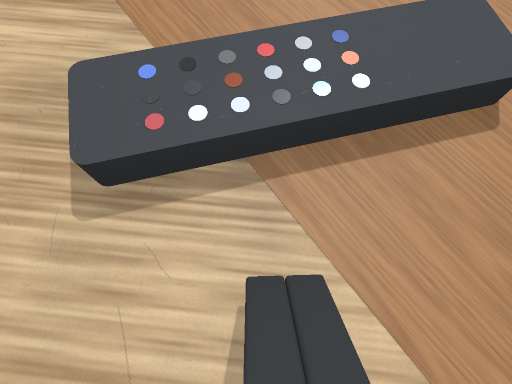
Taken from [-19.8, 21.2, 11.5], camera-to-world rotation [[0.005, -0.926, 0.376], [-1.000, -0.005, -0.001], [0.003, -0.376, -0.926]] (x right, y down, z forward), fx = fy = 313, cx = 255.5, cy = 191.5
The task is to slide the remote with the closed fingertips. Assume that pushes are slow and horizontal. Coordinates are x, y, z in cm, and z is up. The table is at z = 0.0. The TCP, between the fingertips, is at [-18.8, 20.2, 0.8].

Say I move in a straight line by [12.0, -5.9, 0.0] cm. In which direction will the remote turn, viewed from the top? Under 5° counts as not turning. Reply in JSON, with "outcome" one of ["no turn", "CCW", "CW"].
{"outcome": "CCW"}
